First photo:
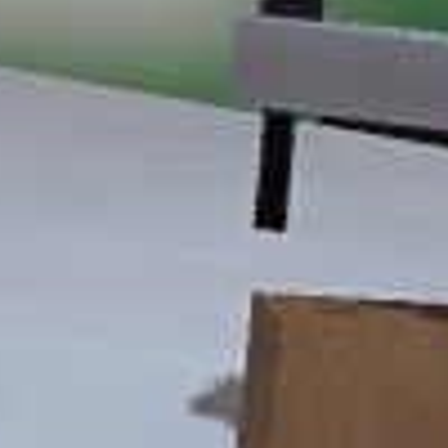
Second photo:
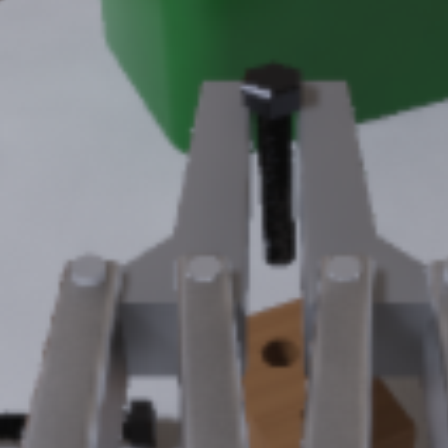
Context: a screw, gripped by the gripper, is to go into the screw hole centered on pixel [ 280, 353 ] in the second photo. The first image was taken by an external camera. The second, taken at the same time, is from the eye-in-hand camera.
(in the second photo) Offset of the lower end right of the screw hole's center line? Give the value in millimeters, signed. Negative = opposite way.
+0.2
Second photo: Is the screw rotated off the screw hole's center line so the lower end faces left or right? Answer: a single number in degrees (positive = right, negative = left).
+1
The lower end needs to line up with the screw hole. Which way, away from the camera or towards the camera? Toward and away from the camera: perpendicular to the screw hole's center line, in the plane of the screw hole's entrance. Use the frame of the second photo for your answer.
towards
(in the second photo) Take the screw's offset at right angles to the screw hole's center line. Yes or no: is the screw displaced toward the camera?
No
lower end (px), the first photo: (269, 228)
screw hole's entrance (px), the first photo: (339, 311)
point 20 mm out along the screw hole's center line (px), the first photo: (352, 186)
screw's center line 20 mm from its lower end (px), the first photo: (281, 103)
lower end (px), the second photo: (279, 257)
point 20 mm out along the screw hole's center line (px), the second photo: (279, 268)
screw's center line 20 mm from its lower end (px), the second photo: (275, 166)
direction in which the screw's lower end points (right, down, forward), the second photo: [0.04, 0.83, 0.56]
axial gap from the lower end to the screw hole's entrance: 11.6 mm
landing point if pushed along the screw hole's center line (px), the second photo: (280, 305)
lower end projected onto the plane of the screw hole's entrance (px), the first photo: (262, 300)
